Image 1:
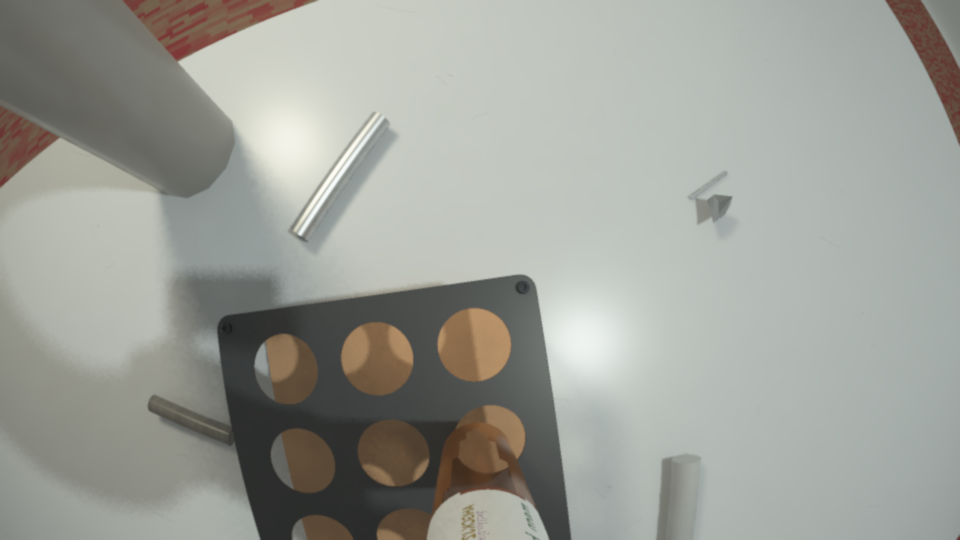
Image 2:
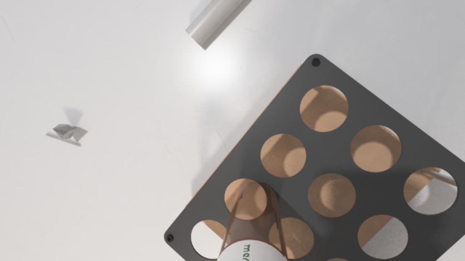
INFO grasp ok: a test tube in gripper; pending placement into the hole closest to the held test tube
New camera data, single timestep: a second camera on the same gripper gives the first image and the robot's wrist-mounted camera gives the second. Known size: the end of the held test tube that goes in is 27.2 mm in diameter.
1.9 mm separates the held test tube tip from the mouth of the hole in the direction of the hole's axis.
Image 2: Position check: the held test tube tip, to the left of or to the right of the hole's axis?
Right
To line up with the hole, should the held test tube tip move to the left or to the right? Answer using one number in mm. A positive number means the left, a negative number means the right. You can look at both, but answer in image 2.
7
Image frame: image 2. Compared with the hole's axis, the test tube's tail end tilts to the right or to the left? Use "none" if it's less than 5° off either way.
none
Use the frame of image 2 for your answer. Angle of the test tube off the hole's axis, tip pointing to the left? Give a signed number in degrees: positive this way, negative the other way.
3
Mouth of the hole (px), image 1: x=489, y=440
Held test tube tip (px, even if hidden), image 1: x=477, y=455
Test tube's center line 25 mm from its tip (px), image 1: x=479, y=477
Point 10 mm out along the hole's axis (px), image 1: x=493, y=447
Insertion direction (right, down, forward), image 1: [-0.09, 0.14, 0.99]
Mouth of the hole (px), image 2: x=245, y=199
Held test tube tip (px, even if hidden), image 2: x=256, y=201
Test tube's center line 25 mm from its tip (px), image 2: x=255, y=219
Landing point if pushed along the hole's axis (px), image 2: x=256, y=200
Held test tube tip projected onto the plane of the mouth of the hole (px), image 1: x=477, y=453
